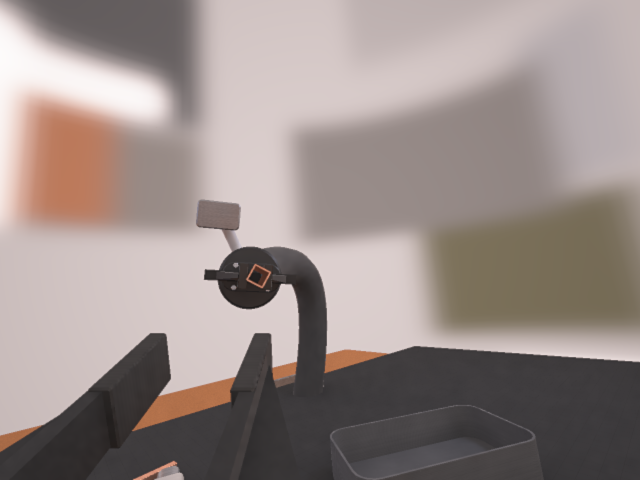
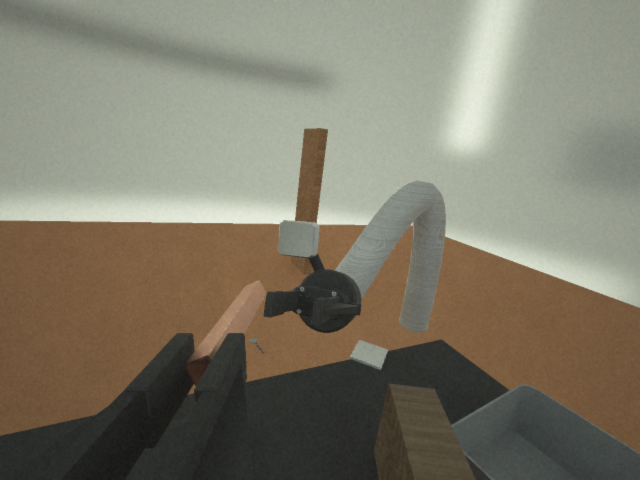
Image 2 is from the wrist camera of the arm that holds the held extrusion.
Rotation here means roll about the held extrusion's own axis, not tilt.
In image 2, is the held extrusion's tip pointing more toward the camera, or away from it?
Away
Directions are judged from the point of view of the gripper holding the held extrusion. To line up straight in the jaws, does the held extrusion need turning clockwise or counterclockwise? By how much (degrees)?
Clockwise, 24°
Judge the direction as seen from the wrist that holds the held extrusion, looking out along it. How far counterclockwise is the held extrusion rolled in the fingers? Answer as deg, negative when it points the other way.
+24
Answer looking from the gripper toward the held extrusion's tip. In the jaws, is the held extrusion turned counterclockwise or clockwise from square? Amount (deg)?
Counterclockwise, 24°
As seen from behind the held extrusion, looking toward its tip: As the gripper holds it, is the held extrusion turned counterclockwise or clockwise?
Counterclockwise
